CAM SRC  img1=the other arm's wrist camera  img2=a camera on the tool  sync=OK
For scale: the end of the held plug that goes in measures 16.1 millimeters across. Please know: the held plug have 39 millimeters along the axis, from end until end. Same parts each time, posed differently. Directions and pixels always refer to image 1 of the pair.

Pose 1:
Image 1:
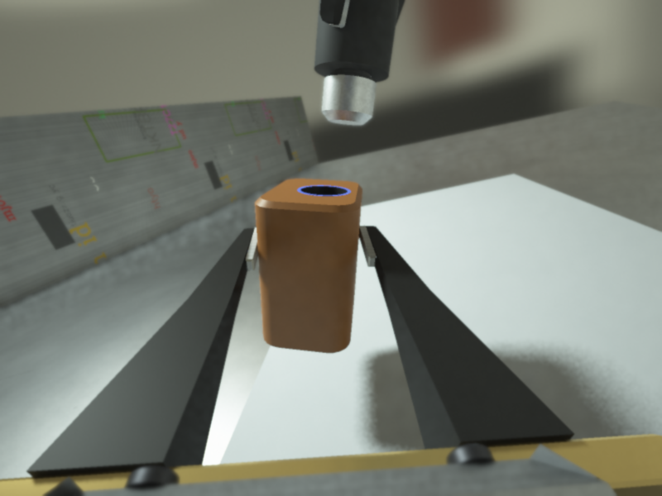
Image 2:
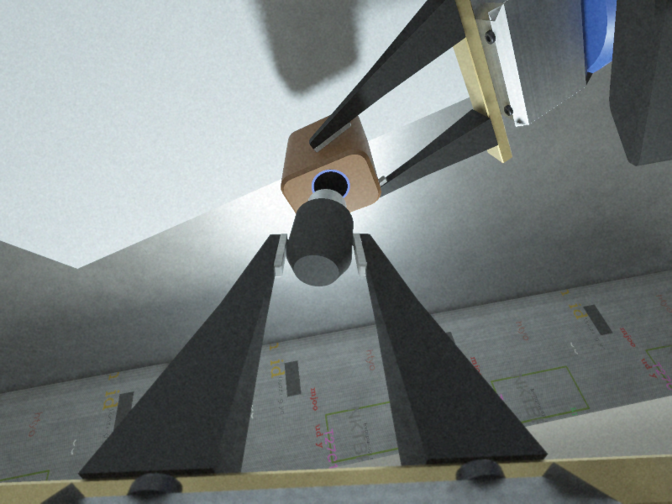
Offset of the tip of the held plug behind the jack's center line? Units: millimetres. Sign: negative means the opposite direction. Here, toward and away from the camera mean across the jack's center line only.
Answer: -1.4
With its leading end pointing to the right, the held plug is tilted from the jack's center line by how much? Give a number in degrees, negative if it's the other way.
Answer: -4
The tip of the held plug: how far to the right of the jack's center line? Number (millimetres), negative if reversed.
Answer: 6.5
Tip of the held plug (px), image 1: [346, 122]
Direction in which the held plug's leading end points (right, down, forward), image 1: [-0.10, 0.95, 0.29]

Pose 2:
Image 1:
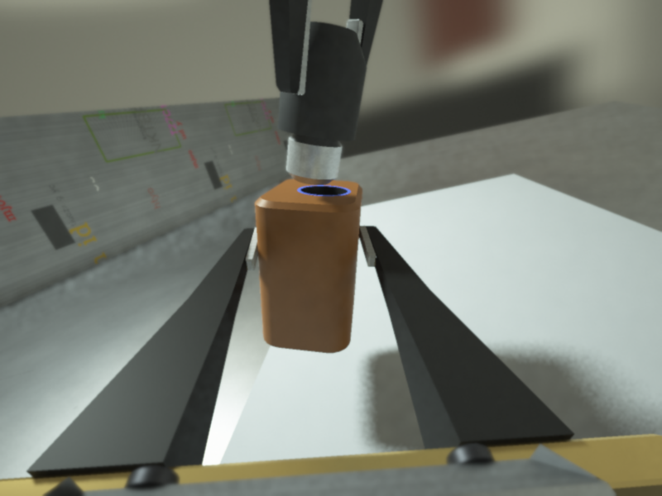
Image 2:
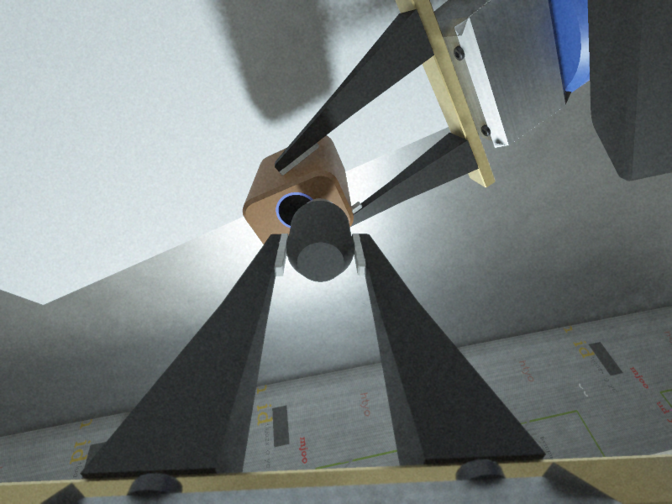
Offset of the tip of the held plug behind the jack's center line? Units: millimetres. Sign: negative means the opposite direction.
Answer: -9.3
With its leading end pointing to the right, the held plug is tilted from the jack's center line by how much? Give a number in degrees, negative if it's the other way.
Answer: -6
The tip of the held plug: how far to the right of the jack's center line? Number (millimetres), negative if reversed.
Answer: -4.3
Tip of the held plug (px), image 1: [311, 180]
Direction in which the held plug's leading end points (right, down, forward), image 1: [-0.14, 0.89, 0.43]

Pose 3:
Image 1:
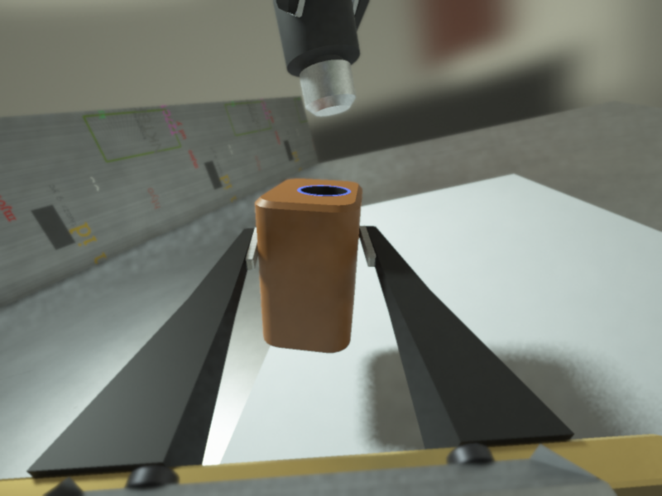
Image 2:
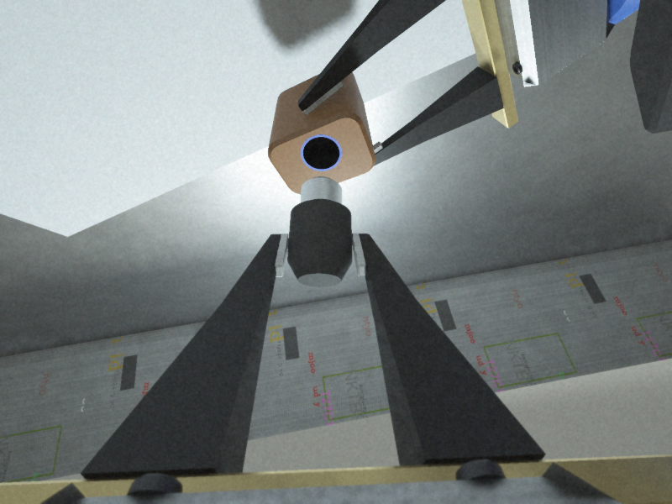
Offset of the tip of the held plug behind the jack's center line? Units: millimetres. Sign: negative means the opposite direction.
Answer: -1.1
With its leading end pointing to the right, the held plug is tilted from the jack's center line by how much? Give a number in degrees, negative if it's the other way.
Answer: 13
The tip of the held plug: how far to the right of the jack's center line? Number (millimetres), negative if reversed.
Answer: 1.9
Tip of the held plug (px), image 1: [332, 111]
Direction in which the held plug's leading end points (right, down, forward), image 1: [0.19, 0.96, 0.21]

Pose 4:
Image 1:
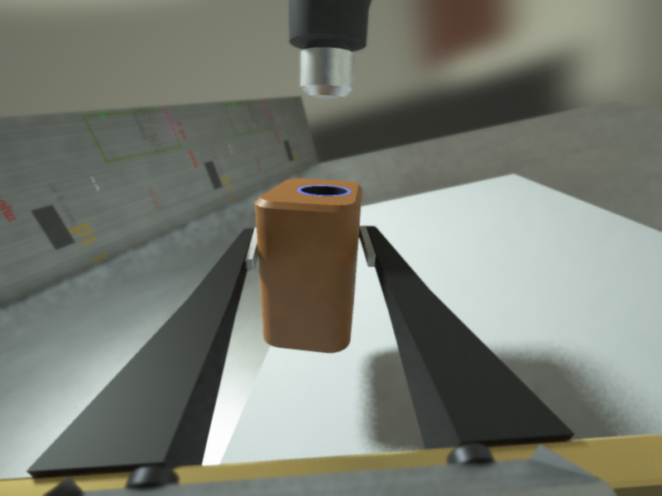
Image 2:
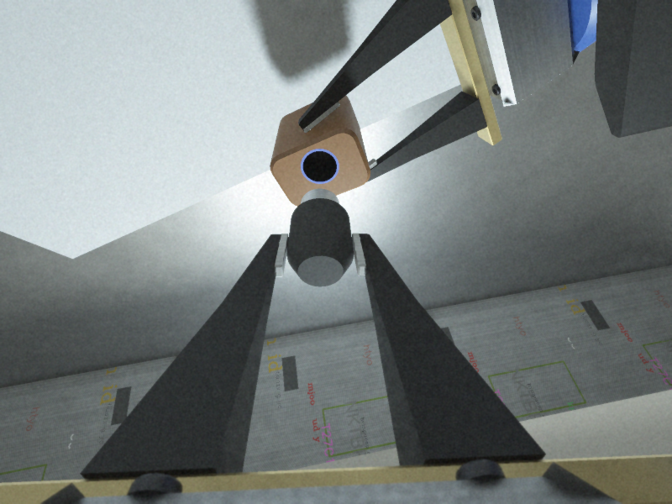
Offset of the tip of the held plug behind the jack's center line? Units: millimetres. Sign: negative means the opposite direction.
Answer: 0.0
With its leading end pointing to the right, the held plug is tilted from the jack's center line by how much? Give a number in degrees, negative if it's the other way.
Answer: 0
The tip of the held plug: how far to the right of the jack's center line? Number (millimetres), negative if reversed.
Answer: 0.0
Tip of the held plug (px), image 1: [326, 96]
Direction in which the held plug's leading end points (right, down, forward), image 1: [-0.03, 0.93, 0.38]

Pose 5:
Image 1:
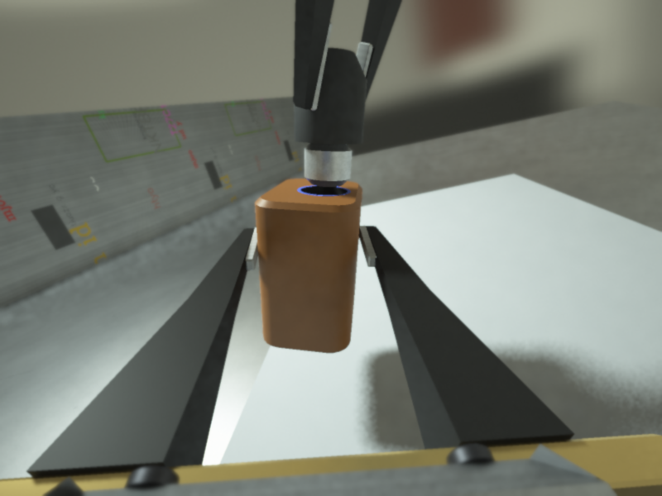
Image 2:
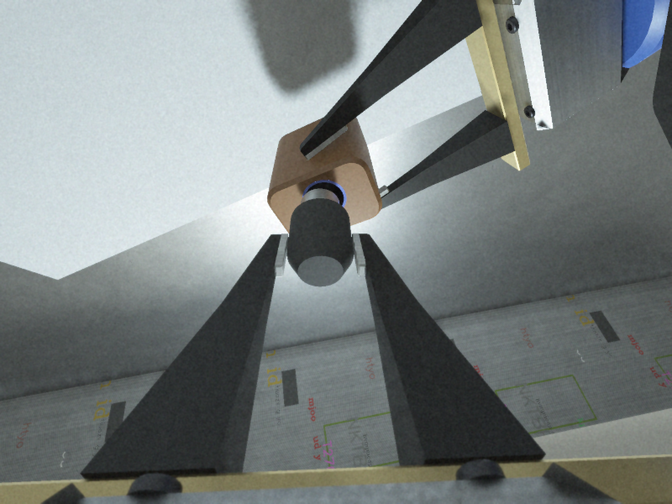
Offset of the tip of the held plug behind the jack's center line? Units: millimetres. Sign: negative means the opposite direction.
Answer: 1.5
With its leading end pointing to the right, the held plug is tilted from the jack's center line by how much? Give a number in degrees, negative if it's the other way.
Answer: 0
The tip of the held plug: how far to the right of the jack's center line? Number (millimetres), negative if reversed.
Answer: 1.0
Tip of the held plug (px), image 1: [327, 183]
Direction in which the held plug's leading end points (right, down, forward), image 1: [-0.03, 0.93, 0.38]
